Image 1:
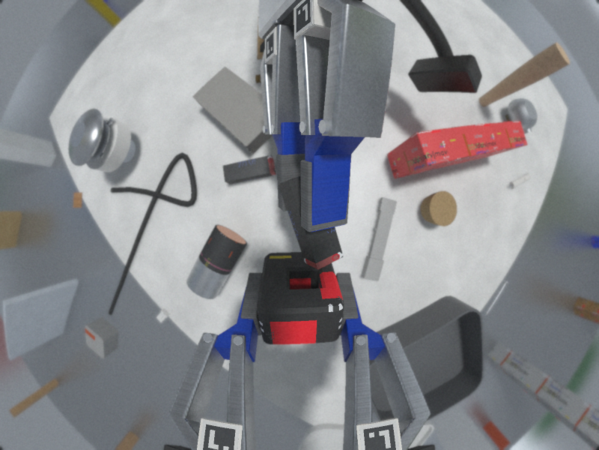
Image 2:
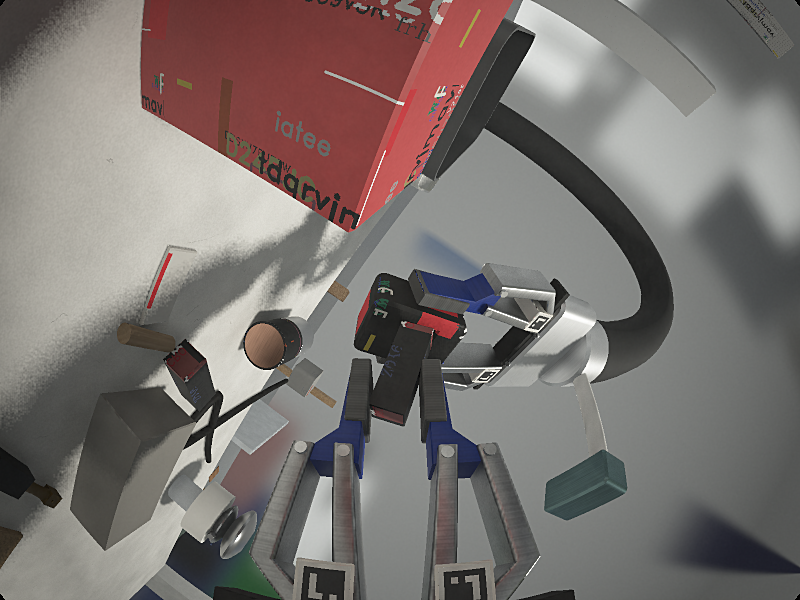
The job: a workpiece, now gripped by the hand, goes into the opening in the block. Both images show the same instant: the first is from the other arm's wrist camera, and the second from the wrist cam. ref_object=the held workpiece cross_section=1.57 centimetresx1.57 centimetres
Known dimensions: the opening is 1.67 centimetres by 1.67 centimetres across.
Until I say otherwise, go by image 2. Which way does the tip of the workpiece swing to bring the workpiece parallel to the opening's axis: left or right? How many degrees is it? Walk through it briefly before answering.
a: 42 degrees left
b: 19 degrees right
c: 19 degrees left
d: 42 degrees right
Tip at (417, 333)
30 mm back along its center line: (398, 385)
If it were straight, that would be at (420, 381)
The difference has a component of 22.3 px left
At about 2.29 px/mm, that's 22.3 / 2.29 = 9.7 mm
Its tail end leans asin(9.7 / 30) = 19° that way, so its tip points right
Answer: c
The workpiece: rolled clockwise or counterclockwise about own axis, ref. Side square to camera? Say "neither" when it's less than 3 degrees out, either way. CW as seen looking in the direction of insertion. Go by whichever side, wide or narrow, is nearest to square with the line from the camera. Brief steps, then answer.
Across its tip, its midline runs from (403, 329) to (431, 336)
Square to the camera, that would run from (403, 328) to (431, 338)
So it's rolled about 9° counterclockwise
Answer: Counterclockwise
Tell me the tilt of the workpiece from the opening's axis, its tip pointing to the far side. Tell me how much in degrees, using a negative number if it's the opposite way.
-9
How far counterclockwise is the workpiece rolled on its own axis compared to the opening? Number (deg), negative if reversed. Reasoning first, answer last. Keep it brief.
Across its tip, its midline runs from (403, 329) to (431, 336)
Matched to the opening, that would run from (404, 326) to (430, 339)
So it's rolled about 23° counterclockwise
Answer: 23
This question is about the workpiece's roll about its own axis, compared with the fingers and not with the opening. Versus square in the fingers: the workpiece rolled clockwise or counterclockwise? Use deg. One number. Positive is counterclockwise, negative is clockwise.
2
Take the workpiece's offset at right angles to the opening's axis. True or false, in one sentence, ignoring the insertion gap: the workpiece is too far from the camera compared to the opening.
False, it is not too far from the camera.
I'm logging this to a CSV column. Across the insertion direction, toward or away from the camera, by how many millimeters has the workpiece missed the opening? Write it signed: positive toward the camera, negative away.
11.0
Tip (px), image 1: (323, 260)
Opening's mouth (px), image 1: (305, 277)
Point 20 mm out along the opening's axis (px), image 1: (305, 244)
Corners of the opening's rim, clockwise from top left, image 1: (289, 269), (318, 267), (322, 286), (289, 287)
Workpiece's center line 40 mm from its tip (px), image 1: (300, 187)
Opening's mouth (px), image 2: (415, 338)
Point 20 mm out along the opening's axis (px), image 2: (416, 366)
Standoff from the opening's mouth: 7.5 mm
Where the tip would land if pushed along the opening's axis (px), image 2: (416, 323)
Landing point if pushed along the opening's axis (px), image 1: (323, 272)
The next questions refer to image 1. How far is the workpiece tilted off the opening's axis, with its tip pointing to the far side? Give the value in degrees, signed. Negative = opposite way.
-11
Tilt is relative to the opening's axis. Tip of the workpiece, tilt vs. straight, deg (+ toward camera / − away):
11°
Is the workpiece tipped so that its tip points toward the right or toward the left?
Its tip points toward the right.
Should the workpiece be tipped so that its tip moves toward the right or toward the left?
Its tip should move toward the left.
